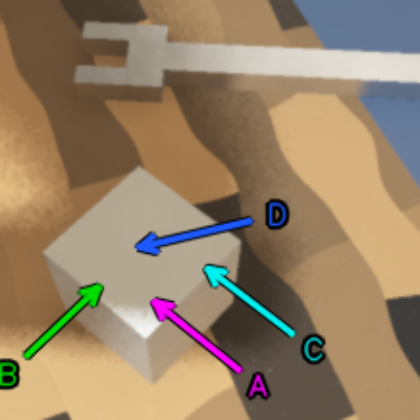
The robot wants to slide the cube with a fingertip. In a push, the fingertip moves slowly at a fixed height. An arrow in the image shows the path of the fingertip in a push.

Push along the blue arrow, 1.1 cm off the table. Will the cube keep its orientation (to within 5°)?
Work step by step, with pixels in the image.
The push goes from (249, 221) to (139, 247).
In the image, it goes mostly left.
The center of mass is at (146, 279). Projected to the push's height, it's at (148, 297).
The push's line passes above the center of mass.
Pushing left, above the center of mass, turns it counterclockwise.
Answer: No
